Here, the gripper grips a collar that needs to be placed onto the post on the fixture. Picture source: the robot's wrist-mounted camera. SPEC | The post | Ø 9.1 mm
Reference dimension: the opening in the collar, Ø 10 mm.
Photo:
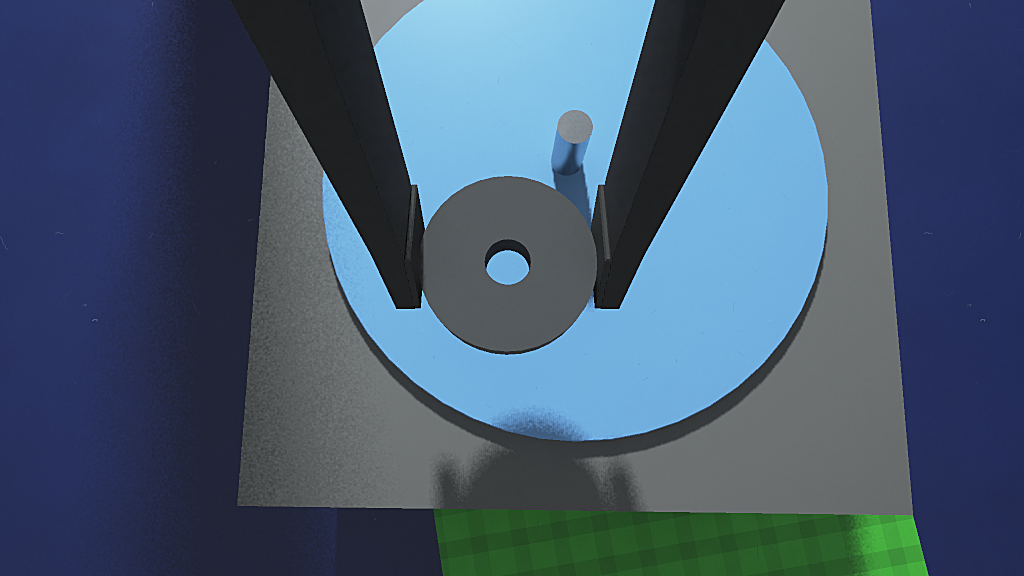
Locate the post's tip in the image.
(575, 126)
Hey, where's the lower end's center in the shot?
(507, 271)
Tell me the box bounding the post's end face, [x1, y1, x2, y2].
[557, 109, 592, 143]
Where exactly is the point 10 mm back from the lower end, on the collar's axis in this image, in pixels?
(507, 262)
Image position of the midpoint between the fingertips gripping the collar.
(507, 271)
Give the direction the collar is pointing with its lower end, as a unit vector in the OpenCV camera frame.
[0.00, 0.17, 0.99]
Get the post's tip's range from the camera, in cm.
17.8 cm
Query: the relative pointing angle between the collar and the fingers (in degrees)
22°
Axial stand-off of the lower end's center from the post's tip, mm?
9 mm
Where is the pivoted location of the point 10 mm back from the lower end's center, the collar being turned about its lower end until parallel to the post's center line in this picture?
(507, 262)
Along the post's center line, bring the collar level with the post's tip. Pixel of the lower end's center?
(507, 278)
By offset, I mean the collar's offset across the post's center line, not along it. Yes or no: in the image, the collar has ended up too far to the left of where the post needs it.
Yes
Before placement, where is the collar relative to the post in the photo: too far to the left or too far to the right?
It's too far to the left.
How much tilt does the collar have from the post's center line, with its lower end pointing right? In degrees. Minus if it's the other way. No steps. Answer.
0
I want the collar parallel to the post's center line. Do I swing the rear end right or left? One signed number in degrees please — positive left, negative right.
0
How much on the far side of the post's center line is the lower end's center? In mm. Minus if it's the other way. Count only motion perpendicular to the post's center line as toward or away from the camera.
-42
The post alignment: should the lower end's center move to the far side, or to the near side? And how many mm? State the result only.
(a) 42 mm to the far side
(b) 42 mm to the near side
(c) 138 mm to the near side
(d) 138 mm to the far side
a
